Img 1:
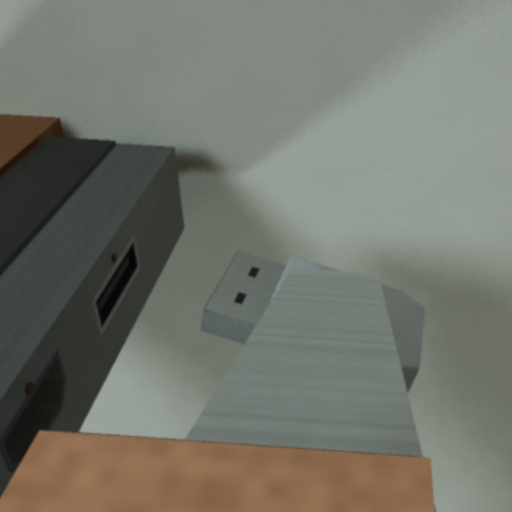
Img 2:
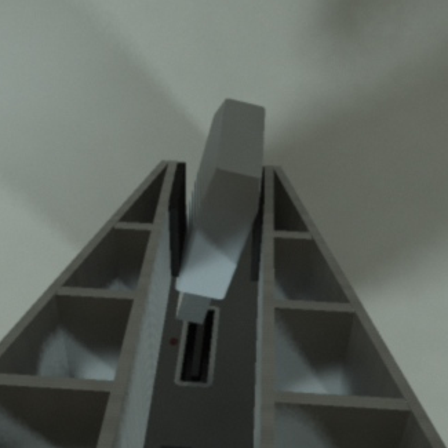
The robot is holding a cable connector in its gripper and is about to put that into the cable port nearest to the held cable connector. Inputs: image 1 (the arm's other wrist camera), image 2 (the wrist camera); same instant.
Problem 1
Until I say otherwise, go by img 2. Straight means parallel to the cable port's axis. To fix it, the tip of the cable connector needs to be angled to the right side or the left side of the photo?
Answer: It needs to be angled to the right side.

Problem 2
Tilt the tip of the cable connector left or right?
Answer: Right

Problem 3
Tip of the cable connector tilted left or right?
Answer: Left

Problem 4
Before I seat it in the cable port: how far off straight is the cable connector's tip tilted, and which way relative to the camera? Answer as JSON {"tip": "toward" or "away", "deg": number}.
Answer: {"tip": "away", "deg": 8}

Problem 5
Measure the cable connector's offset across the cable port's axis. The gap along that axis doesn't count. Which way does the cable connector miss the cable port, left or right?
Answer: left
